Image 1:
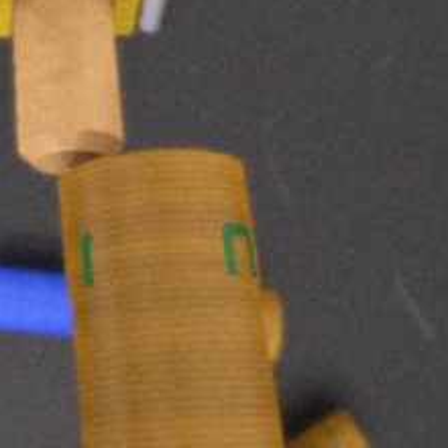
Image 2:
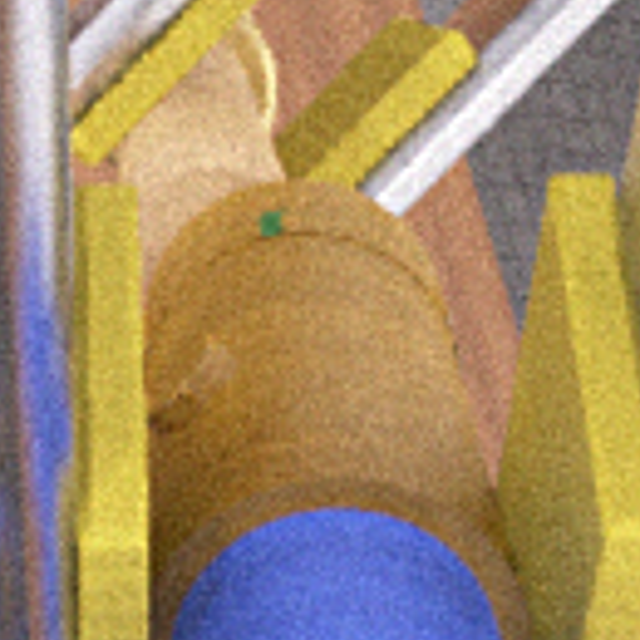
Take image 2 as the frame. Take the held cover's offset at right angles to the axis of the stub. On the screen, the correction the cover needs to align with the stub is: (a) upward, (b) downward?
(a) upward
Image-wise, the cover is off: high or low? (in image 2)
Low
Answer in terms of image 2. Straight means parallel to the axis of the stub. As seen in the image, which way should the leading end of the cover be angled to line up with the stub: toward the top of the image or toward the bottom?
bottom
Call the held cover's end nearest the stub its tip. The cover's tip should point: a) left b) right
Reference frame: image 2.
a
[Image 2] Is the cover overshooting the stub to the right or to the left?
right
